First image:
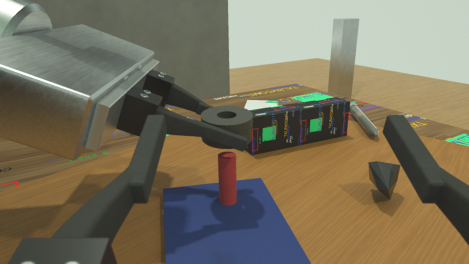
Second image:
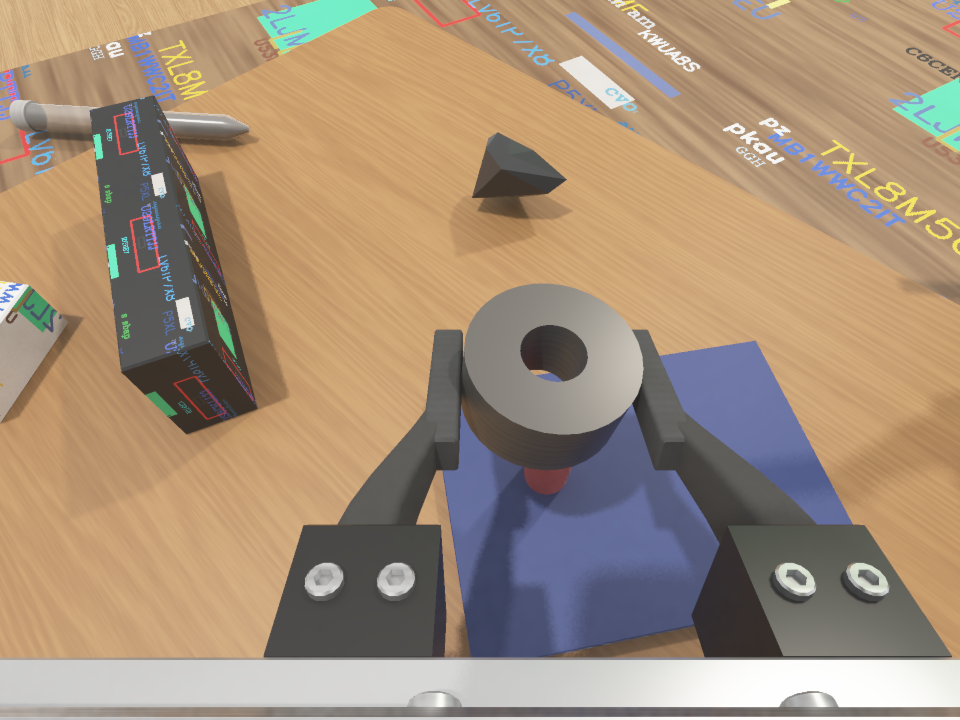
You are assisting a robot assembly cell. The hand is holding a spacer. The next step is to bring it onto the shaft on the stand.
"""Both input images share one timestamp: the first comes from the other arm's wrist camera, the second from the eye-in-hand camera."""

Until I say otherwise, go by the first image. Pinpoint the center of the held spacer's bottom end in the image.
(226, 137)
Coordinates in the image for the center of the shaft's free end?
(226, 155)
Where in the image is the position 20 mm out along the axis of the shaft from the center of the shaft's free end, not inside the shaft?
(226, 125)
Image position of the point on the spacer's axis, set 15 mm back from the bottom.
(226, 116)
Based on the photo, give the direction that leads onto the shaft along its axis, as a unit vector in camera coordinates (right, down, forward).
[0.01, 0.94, 0.35]
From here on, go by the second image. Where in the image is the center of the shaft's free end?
(560, 417)
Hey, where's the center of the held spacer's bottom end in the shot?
(539, 395)
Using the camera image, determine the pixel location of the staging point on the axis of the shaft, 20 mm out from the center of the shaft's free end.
(573, 371)
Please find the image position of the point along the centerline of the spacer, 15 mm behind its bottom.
(553, 355)
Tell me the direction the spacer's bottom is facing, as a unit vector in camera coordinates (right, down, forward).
[-0.08, 0.54, 0.84]
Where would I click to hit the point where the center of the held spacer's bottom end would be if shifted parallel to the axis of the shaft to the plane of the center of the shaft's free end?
(535, 416)
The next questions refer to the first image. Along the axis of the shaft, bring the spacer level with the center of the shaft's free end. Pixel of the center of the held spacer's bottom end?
(227, 151)
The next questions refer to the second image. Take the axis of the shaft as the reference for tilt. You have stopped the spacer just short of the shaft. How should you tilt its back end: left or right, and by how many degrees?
Left, 4°
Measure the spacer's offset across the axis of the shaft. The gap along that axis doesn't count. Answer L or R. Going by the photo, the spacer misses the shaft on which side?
L
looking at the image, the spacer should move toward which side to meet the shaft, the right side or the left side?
the right side
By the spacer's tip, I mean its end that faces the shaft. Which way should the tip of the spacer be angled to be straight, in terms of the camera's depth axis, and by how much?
Away from the camera, 2°
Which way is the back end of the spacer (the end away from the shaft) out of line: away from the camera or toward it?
Away from the camera
